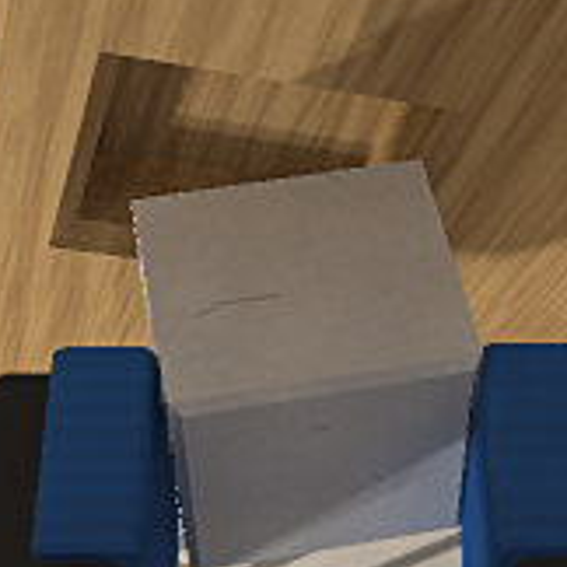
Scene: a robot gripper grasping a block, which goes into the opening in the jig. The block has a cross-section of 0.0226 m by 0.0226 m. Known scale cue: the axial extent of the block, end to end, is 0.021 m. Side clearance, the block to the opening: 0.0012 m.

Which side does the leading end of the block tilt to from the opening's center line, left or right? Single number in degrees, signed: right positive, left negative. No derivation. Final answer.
-10.3
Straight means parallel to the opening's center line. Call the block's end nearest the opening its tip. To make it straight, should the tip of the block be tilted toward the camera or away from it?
The tip should be tilted 12.9° toward the camera.
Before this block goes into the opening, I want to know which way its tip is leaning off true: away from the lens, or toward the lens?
Away from the lens
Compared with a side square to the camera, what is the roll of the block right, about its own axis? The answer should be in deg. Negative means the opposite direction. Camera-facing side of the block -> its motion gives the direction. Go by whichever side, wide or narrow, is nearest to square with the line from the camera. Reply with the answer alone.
7.5
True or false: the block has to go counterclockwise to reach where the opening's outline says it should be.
False.
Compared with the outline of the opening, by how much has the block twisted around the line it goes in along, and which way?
Anticlockwise, 15.0°.
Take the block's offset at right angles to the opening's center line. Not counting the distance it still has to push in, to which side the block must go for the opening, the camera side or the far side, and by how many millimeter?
To the camera side, 4 mm.
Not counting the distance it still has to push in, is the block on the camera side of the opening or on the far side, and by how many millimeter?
On the far side, 4 mm.
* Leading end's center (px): [279, 269]
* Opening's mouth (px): [250, 185]
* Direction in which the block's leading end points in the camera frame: [-0.20, -0.81, 0.55]
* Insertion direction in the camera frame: [-0.01, -0.93, 0.38]
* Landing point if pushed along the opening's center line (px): [279, 214]
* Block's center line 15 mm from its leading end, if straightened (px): [279, 436]
